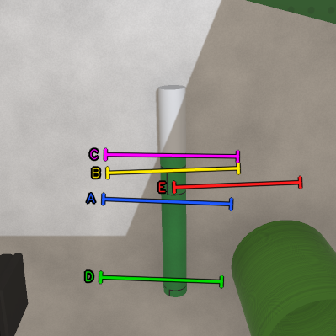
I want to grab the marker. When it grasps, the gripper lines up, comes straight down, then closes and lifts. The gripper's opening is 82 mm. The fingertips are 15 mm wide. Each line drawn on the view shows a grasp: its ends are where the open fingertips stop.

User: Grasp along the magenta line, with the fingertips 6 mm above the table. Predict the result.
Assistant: It's held firmly, and lifts cleanly.
